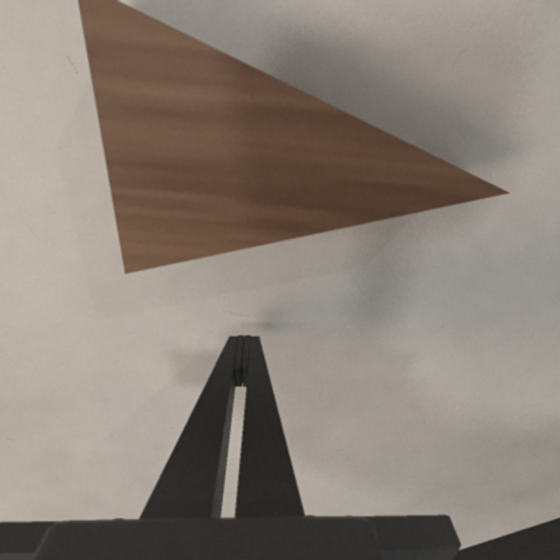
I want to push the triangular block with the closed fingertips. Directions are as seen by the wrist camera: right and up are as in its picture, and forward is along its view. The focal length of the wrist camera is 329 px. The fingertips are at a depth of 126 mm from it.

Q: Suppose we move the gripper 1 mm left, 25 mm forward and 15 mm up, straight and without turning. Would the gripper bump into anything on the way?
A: Yes

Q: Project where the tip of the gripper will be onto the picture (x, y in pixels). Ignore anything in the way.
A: [249, 300]

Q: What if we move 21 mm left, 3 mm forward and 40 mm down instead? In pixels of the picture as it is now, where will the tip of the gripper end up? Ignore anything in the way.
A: [191, 445]
